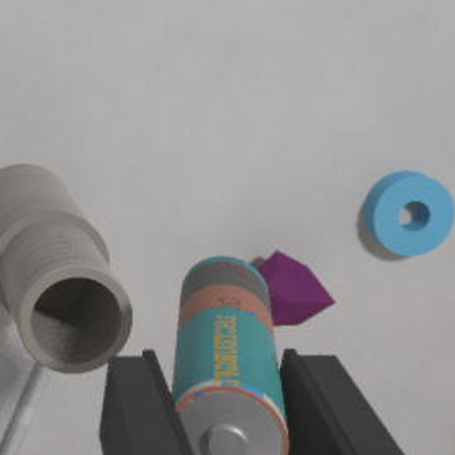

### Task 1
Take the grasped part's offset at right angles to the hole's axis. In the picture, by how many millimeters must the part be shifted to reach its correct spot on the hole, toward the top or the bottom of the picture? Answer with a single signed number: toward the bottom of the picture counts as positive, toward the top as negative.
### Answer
+8.2 mm

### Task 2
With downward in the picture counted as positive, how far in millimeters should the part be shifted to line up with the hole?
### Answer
+8.2 mm

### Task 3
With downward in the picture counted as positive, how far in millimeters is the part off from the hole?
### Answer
-8.2 mm

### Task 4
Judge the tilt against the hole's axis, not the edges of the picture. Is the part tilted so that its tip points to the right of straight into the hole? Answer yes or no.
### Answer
yes

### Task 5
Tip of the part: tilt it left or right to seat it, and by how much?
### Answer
Left by 19°

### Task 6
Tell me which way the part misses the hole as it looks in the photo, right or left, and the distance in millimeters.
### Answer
Right, 23.1 millimeters

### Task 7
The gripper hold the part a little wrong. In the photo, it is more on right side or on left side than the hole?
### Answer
Right side
